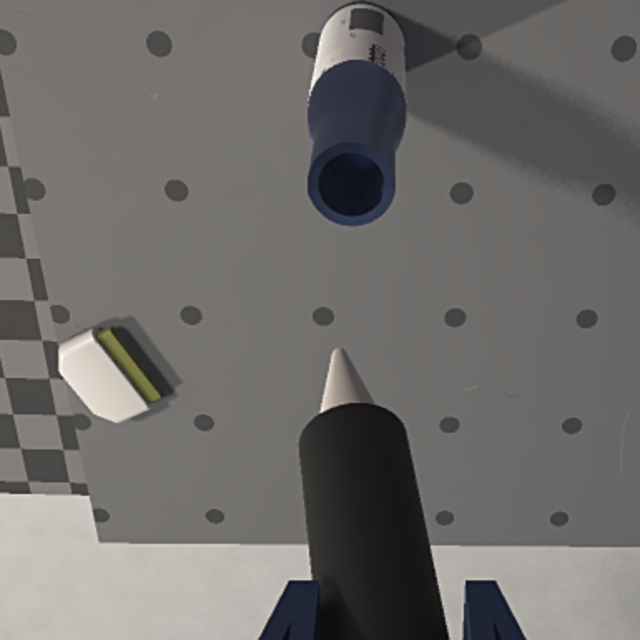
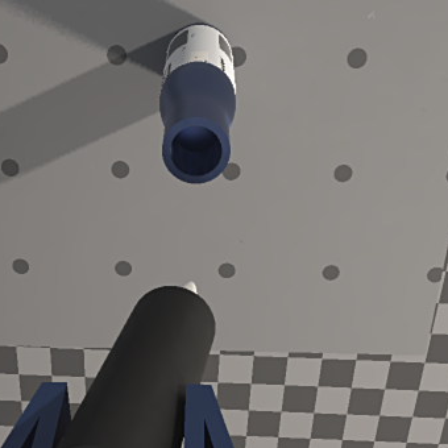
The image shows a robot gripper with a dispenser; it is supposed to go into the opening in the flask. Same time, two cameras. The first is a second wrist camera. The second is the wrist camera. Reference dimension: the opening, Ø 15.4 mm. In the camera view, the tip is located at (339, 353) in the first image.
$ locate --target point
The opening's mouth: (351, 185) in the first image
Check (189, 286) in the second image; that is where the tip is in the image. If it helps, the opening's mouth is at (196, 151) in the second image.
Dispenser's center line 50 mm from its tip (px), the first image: (375, 586)
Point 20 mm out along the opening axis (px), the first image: (348, 222)
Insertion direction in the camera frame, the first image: [0.00, -0.60, 0.80]
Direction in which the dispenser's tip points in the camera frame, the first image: [-0.13, -0.69, 0.71]
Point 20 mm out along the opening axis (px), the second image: (195, 176)
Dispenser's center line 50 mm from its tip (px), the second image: (145, 392)
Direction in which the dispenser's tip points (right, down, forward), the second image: [0.17, -0.43, 0.89]
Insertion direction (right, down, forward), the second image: [0.04, -0.55, 0.83]
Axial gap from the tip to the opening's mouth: 78.0 mm
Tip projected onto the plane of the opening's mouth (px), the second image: (194, 160)
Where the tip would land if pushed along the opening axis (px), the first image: (353, 173)

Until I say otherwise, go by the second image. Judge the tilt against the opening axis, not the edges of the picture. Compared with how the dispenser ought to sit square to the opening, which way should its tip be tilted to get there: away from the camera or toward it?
Toward it

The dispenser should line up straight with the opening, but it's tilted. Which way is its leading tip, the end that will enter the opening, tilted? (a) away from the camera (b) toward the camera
a

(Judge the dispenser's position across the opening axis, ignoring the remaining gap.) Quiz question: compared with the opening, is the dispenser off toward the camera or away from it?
Away from it

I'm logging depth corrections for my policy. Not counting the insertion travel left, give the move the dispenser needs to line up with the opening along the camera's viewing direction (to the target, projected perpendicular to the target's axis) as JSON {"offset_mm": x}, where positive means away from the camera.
{"offset_mm": -2.7}

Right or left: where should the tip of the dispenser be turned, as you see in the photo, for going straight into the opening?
left

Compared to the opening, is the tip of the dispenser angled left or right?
Right.
